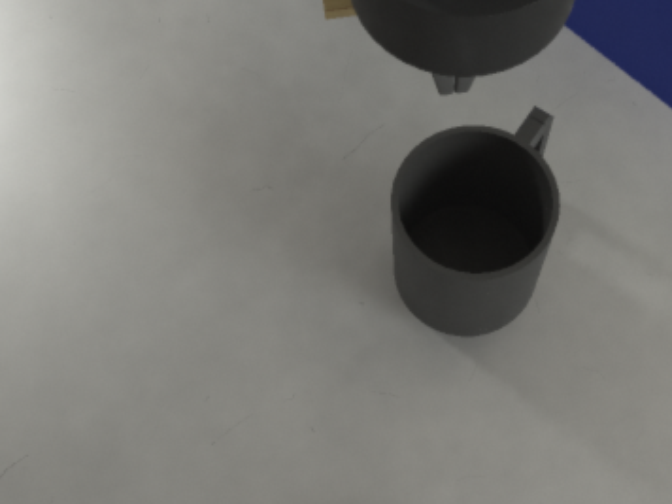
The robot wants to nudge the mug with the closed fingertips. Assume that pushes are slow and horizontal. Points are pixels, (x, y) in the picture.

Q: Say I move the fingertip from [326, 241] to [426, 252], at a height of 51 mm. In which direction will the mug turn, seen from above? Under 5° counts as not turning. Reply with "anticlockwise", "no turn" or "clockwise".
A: anticlockwise
